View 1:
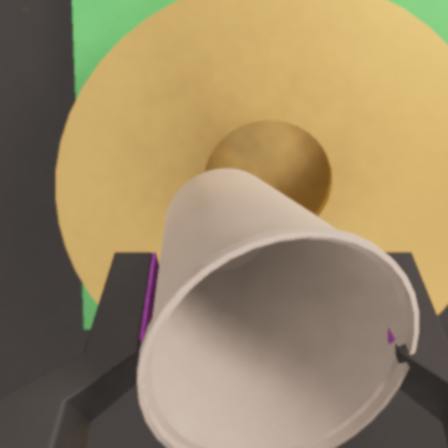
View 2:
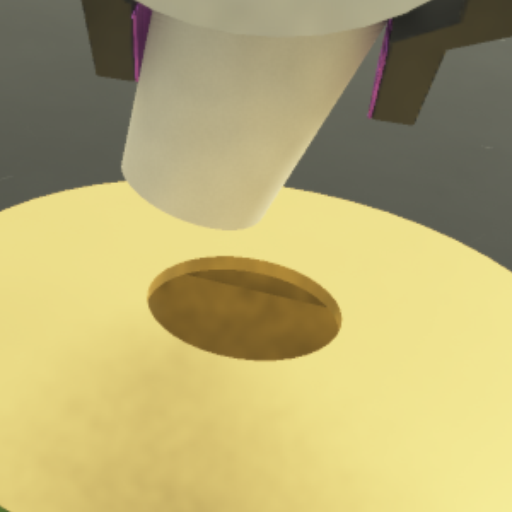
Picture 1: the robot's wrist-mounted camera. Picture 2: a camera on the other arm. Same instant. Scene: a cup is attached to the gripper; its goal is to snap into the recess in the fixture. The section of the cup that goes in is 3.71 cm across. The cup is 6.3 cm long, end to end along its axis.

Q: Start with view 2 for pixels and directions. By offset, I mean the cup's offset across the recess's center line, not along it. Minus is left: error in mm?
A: -17 mm
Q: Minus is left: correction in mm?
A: 17 mm
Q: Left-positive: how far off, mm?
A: 17 mm
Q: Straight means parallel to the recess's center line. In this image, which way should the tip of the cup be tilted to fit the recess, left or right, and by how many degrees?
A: Right, 13 degrees
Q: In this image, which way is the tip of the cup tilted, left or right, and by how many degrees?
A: Left, 13 degrees
